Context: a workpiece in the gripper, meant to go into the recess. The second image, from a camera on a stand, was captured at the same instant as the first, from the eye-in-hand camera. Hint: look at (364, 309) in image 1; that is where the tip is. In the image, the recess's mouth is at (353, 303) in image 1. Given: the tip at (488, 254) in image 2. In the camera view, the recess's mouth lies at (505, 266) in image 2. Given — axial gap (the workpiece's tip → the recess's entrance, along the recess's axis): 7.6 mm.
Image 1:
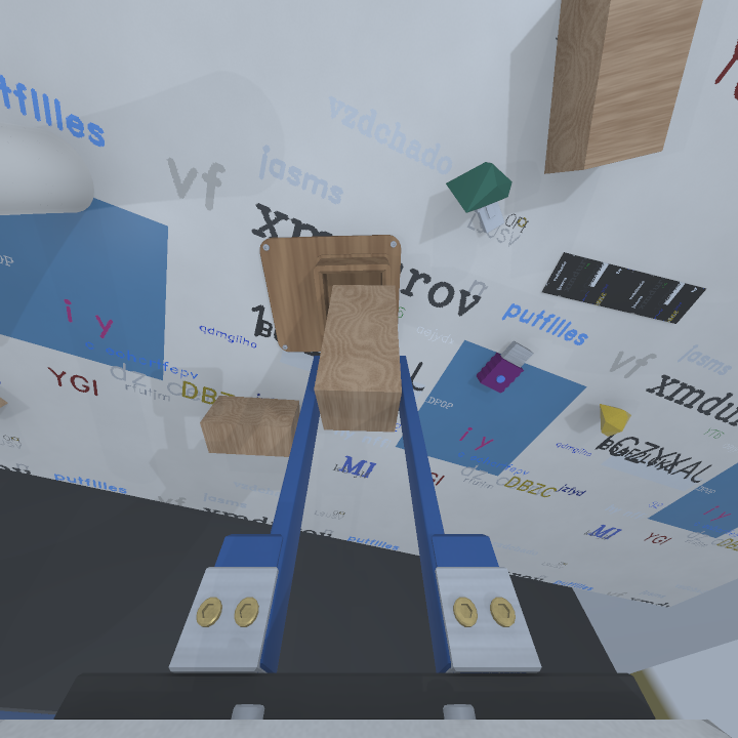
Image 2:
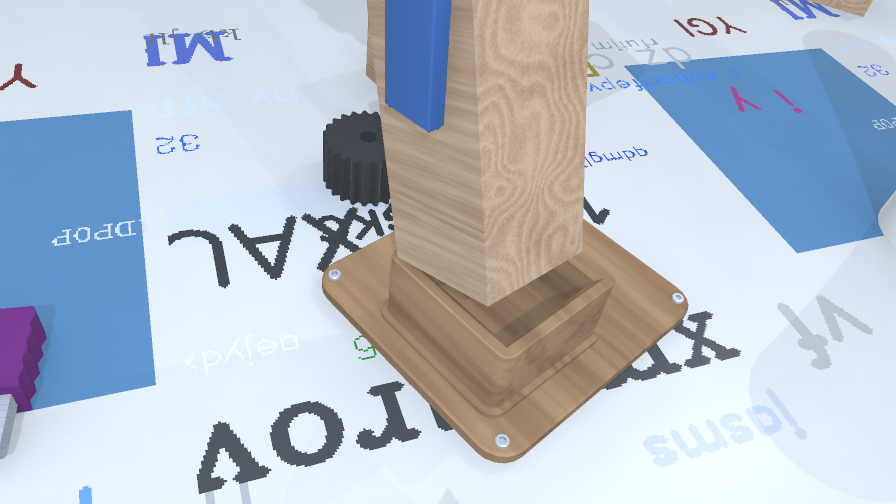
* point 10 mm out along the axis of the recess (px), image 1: (352, 308)
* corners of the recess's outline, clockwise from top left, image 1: (321, 274), (382, 273), (382, 329), (327, 330)
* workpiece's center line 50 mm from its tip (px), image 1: (360, 371)
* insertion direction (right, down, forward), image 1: [0.00, -0.51, 0.86]
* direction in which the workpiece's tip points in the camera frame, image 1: [0.04, -0.76, 0.65]
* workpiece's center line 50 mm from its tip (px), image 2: (480, 75)
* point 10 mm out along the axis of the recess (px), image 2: (511, 241)
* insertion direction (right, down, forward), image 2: [-0.12, 0.70, 0.70]
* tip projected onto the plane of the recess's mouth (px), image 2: (484, 273)
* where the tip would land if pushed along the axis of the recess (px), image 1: (364, 305)
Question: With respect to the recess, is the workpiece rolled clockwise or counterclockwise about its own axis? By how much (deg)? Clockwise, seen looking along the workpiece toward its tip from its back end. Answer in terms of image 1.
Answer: clockwise, 1 degree
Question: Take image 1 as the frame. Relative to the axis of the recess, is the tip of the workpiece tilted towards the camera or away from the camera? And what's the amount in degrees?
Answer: towards, 19 degrees
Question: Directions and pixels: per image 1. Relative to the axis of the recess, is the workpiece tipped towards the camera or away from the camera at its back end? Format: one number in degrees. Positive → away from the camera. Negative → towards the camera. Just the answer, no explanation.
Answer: 19
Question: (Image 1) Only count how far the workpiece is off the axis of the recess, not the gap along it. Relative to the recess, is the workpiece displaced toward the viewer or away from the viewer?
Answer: Away from the viewer
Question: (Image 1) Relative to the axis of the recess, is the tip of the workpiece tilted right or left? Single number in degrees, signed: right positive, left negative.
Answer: 1
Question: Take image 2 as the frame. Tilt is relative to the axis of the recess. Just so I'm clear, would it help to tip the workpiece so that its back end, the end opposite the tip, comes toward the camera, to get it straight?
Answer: Yes
